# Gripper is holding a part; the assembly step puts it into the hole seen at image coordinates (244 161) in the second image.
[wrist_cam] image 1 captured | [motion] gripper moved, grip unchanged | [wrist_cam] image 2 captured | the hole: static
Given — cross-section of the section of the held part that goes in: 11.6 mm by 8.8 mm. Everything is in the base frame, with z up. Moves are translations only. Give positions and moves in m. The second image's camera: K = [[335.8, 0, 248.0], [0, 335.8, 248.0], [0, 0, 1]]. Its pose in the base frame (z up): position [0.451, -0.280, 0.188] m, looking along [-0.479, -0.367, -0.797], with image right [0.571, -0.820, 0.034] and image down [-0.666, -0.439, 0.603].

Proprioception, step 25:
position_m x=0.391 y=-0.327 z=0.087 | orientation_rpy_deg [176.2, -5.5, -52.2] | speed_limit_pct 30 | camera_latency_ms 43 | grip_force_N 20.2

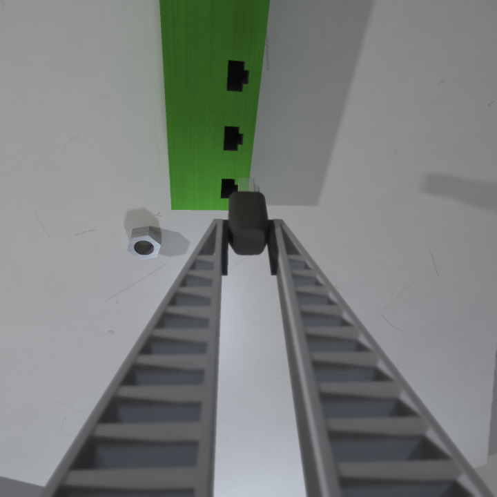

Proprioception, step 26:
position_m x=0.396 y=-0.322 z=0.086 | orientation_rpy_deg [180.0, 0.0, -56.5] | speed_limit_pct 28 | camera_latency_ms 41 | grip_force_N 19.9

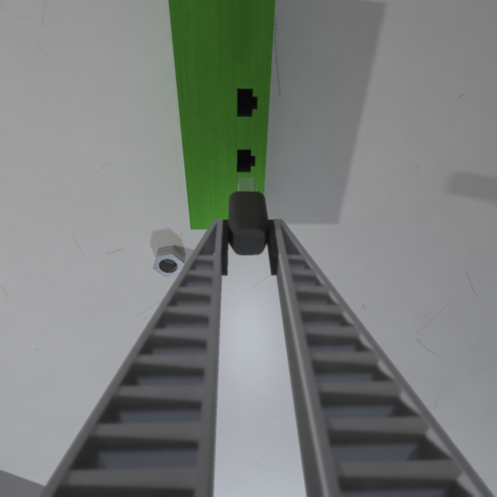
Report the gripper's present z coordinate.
0.086
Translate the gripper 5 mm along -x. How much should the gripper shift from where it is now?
x=-0.005 y=0.000 z=0.000
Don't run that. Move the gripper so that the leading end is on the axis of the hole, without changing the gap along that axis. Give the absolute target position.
x=0.396 y=-0.322 z=0.086
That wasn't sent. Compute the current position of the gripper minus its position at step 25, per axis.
x=0.005 y=0.005 z=-0.001
